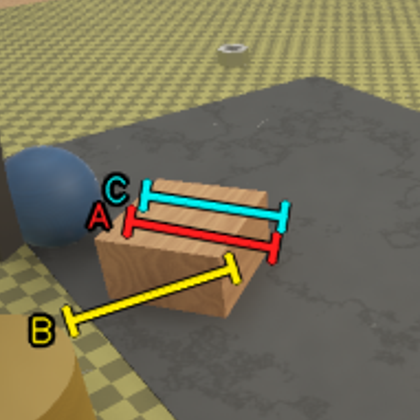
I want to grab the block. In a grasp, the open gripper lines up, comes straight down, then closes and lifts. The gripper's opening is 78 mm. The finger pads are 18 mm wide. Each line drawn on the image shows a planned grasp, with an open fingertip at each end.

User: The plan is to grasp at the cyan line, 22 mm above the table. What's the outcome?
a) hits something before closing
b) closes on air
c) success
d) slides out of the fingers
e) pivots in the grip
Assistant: c
